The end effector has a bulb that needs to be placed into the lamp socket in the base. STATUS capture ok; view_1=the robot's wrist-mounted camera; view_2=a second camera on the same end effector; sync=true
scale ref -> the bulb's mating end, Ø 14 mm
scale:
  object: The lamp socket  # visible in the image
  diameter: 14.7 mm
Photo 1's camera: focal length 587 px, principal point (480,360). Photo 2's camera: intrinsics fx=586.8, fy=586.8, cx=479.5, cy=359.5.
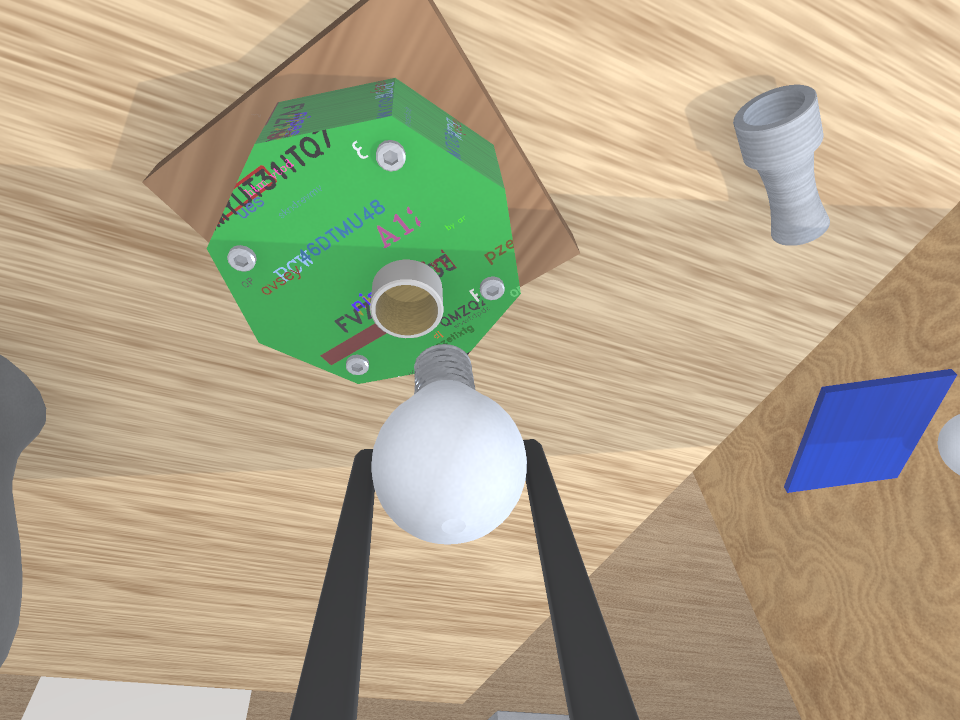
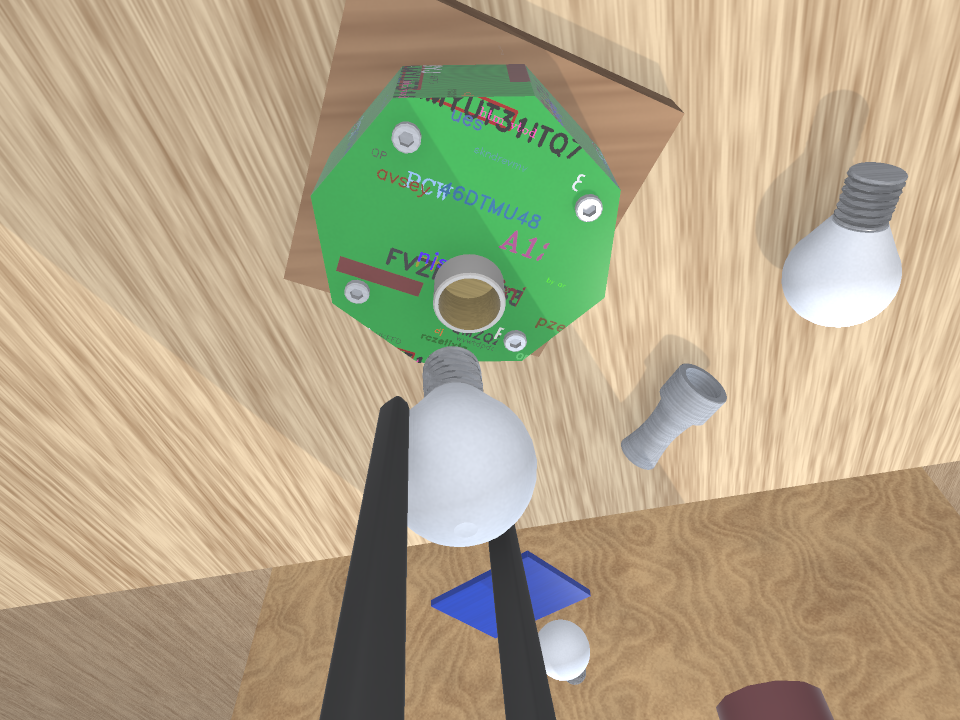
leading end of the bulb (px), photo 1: (443,366)
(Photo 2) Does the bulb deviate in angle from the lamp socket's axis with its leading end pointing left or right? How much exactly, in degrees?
3.9 deg left
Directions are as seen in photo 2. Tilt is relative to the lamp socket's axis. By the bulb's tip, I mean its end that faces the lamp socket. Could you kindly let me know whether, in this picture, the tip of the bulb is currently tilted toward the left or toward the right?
The tip is tilted toward the left.
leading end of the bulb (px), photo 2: (451,368)
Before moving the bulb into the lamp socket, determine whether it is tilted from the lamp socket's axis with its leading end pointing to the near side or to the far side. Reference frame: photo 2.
far side
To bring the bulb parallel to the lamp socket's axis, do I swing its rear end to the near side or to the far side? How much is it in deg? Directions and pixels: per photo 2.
2.3 deg to the far side
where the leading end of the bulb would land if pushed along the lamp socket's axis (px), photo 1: (442,345)
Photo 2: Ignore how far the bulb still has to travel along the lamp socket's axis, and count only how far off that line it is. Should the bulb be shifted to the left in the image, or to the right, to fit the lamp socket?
It should be shifted to the right.
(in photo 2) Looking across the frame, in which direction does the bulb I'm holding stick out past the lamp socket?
To the left.
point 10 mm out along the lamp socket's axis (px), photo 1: (406,337)
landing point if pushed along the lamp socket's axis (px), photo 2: (451,348)
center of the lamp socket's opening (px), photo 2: (469,305)
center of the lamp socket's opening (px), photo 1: (406,310)
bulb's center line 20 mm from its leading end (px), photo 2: (456,425)
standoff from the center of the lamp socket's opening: 7.7 mm
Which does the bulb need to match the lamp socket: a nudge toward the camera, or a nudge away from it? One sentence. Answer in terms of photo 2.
It needs a nudge toward the camera.
